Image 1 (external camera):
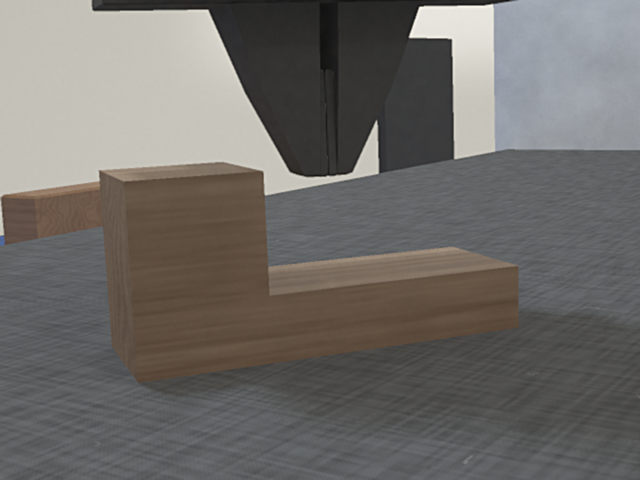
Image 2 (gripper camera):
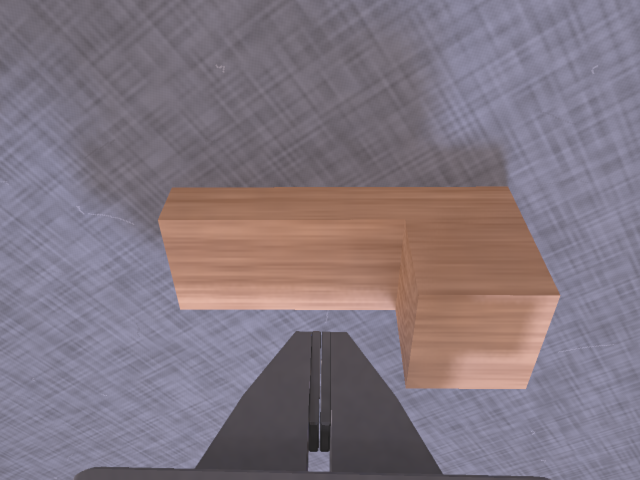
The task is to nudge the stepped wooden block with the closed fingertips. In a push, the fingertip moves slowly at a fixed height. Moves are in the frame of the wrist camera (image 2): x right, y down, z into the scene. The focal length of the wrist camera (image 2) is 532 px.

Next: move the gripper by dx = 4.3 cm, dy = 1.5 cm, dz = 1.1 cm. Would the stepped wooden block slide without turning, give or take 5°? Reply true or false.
false
